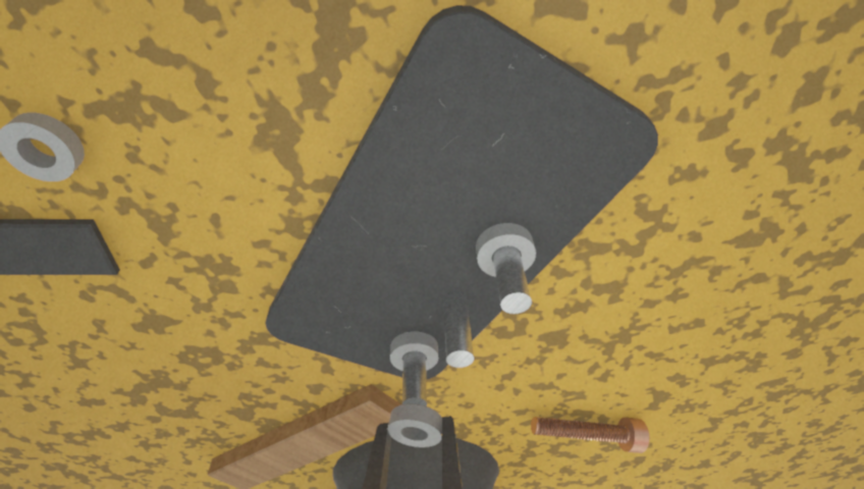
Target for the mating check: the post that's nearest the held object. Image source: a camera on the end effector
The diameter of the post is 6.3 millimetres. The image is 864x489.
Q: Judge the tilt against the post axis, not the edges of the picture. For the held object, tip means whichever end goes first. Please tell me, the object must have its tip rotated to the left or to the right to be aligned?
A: To the left.
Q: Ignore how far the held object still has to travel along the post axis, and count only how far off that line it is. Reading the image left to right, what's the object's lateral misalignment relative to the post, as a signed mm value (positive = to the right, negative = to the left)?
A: +1 mm
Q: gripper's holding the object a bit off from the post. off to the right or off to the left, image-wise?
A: to the right
